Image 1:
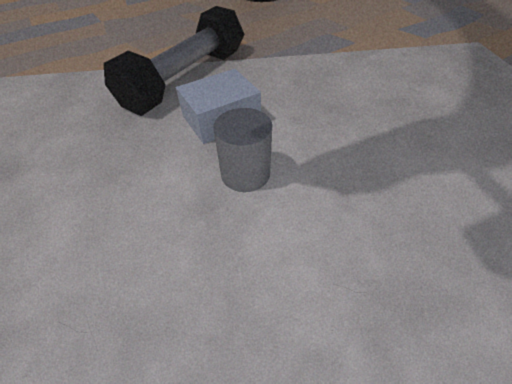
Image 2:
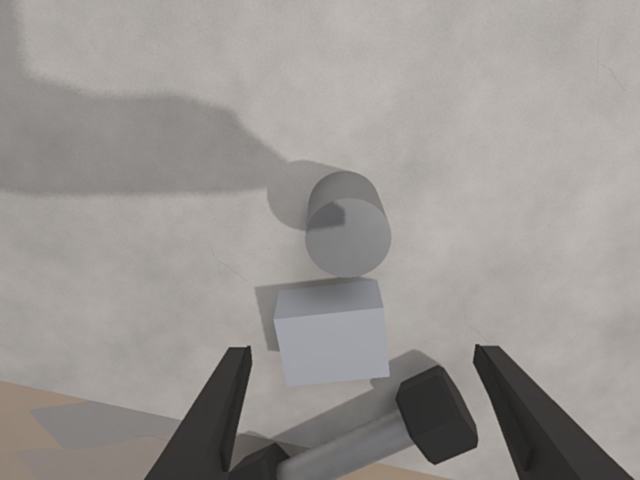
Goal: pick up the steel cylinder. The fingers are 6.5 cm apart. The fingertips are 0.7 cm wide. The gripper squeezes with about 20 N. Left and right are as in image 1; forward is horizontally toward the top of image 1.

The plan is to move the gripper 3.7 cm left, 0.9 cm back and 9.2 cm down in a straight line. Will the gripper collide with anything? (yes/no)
yes
